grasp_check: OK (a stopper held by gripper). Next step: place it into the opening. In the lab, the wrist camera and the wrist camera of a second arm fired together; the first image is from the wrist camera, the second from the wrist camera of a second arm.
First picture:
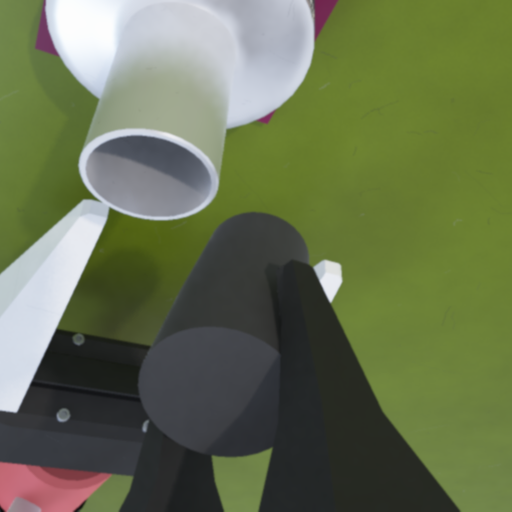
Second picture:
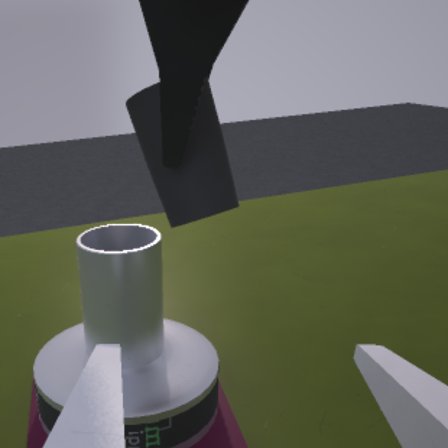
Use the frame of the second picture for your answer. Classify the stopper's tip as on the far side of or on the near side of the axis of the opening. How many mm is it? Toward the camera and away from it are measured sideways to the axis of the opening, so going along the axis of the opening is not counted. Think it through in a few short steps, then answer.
The second picture: tip at (204, 217), opening at (118, 237)
The first picture: tip at (258, 257), opening at (149, 178)
Let g be the gap along the axis, d the offset away from the second picture's camera, and s the offset to the right in the second picture
s ≈ 29.6 mm
In the second picture it looks 5.0 mm out along the axis: 0.94 g + 0.34 d - 0.03 s = 5.0
In the first picture it looks 12.3 mm out along the axis: 0.77 g - 0.61 d + 0.16 s = 12.3
Solving: g = 7.4 mm, d = -3.1 mm
=> 3.1 mm to the near side
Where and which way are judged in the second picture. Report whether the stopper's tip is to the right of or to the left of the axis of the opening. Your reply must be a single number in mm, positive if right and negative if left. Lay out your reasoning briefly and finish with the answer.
Tip at (204, 217), opening at (118, 237)
Gap along the axis ≈ 7.3 mm
Pushed straight in, it lands at (204, 238)
Its miss has a component of 86.0 px right
Scale that way ≈ 2.91 px/mm
Offset = 86.0 / 2.91 = 29.6 mm
=> 29.6
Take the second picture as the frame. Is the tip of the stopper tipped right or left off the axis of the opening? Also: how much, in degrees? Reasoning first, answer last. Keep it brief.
Tip at (204, 217)
20 mm back along its center line: (187, 159)
If it were straight, that would be at (205, 157)
The difference has a component of 17.1 px left
At about 3.09 px/mm, that's 17.1 / 3.09 = 5.5 mm
Its tail end leans asin(5.5 / 20) = 16° that way, so its tip points right
=> 16° right
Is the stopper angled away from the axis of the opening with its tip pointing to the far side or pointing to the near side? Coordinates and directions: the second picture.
near side
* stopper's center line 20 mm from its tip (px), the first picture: (243, 310)
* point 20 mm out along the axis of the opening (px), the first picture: (131, 256)
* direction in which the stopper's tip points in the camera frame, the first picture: [0.09, -0.38, 0.92]
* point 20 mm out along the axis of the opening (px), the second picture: (115, 181)
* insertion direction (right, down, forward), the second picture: [0.05, 0.91, 0.40]
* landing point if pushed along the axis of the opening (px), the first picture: (260, 231)
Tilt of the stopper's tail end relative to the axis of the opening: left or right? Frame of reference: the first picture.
left
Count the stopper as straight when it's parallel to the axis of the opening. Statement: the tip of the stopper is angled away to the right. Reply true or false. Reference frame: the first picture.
true
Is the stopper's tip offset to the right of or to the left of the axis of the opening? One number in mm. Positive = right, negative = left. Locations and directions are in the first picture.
26.4
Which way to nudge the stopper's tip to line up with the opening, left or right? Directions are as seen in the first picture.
left
